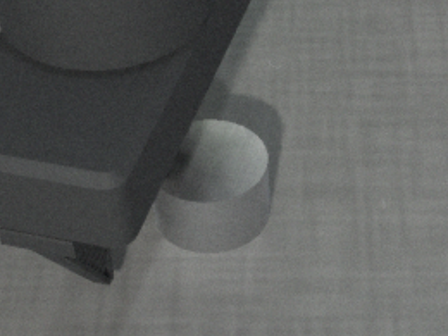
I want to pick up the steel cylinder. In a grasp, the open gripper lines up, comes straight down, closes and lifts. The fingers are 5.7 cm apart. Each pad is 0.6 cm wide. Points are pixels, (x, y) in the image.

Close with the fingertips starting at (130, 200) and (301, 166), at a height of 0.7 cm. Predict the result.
It's held firmly, and lifts cleanly.
